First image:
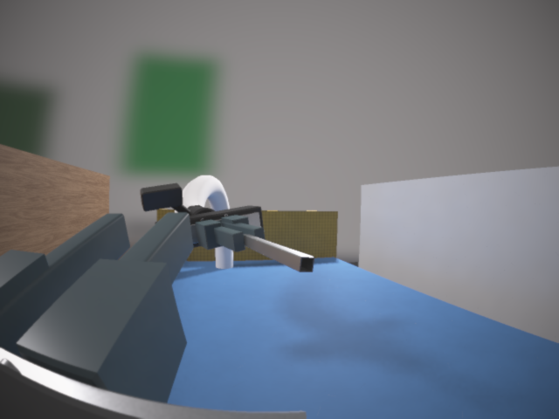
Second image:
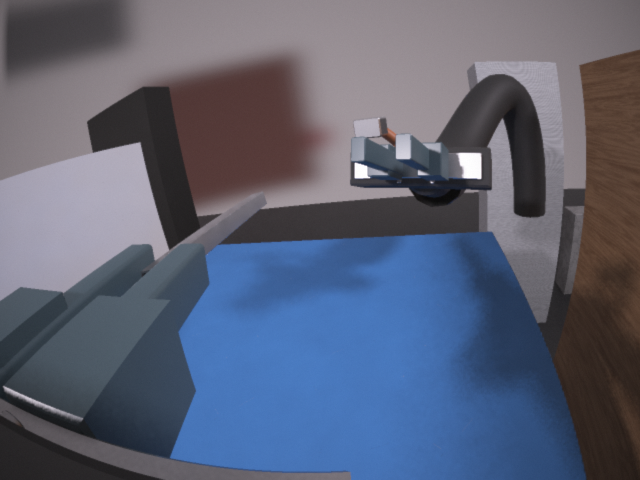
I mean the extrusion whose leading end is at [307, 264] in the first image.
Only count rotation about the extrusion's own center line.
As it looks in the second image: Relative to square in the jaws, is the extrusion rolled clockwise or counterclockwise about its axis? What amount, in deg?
counterclockwise, 15°
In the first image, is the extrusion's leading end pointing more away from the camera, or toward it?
toward
